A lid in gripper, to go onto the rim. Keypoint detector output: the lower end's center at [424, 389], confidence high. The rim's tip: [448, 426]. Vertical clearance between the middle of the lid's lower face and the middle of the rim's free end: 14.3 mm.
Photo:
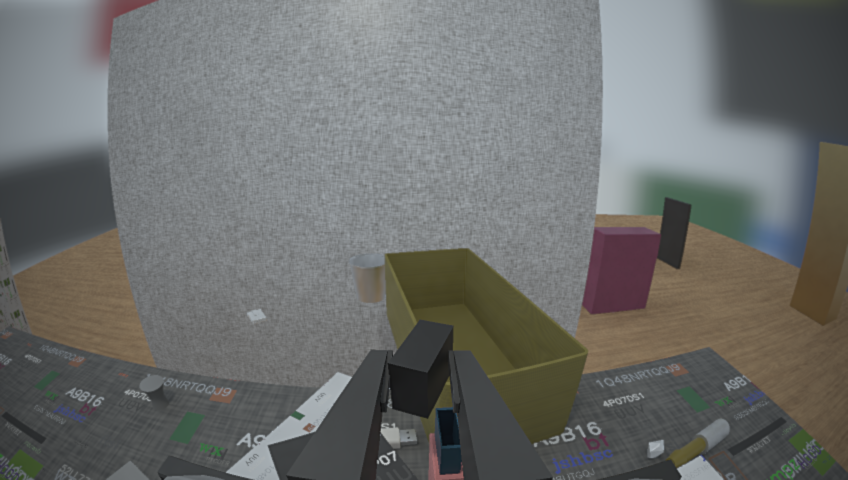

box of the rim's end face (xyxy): [435, 406, 463, 448]
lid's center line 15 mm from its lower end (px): [423, 353]
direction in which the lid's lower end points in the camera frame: [0.02, 0.94, 0.33]
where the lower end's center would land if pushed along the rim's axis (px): [423, 419]
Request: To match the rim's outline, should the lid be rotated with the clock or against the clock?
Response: against
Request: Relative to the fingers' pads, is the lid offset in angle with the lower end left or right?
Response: right
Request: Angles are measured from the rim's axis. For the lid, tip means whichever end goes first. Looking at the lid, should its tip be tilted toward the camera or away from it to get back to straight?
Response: toward
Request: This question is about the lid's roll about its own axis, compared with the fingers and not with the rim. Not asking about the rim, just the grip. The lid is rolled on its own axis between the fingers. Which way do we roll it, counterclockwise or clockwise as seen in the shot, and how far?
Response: Counterclockwise, 21°
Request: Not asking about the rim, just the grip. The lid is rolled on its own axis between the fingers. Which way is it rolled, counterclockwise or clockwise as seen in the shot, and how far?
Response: Clockwise, 21°
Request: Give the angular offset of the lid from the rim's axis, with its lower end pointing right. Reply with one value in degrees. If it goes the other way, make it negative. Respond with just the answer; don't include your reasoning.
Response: 1
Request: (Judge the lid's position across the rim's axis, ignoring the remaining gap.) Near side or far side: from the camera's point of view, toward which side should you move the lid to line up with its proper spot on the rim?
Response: Near side
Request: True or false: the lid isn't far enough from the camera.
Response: False
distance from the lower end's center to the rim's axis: 9 mm
